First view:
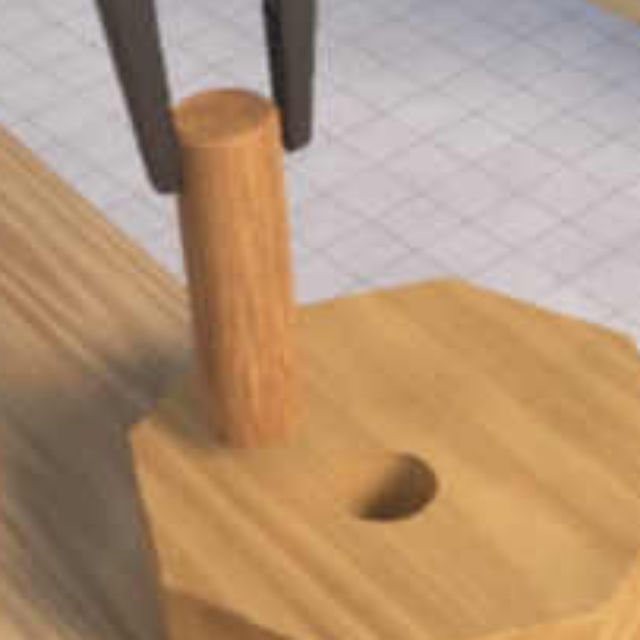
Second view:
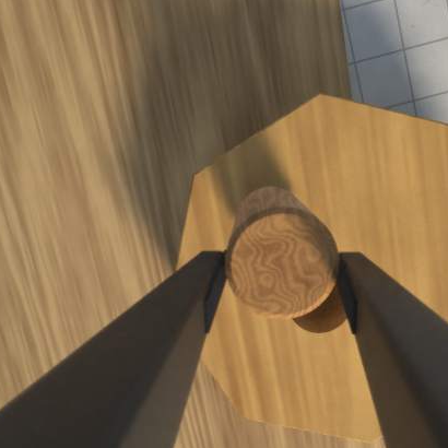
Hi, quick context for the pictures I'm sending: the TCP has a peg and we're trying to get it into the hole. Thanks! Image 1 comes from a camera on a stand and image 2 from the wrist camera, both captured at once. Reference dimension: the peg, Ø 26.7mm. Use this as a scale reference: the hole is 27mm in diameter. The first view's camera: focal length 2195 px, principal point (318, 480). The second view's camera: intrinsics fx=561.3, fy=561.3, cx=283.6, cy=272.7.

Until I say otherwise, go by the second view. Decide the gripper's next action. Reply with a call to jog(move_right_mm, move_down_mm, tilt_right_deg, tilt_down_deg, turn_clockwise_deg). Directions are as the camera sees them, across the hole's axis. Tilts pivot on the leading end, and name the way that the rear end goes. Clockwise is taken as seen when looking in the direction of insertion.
jog(20.2, 35.1, -1, 2, 0)
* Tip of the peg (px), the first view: (255, 420)
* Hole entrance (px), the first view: (385, 486)
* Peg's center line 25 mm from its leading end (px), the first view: (246, 344)
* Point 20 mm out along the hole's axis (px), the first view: (380, 427)
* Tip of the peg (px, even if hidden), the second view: (270, 220)
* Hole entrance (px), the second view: (319, 302)
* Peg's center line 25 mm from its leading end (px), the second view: (272, 228)
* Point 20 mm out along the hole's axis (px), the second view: (324, 318)
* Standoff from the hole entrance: 4.6 mm
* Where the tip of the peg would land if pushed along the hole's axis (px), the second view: (270, 218)
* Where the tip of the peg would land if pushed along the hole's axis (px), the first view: (256, 433)
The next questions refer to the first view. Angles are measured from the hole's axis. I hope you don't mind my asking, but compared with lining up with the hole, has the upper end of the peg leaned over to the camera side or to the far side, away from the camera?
Far side
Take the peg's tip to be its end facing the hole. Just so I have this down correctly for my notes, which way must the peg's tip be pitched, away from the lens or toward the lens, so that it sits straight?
Away
